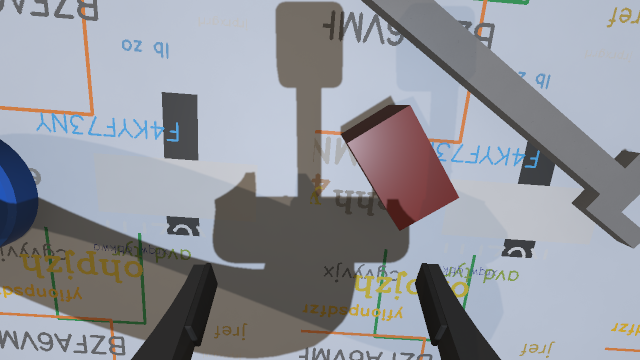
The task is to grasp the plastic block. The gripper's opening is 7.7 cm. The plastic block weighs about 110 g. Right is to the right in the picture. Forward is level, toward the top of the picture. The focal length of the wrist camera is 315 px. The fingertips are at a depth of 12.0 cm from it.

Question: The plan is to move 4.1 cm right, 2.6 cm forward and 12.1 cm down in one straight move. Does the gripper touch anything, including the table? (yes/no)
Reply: yes
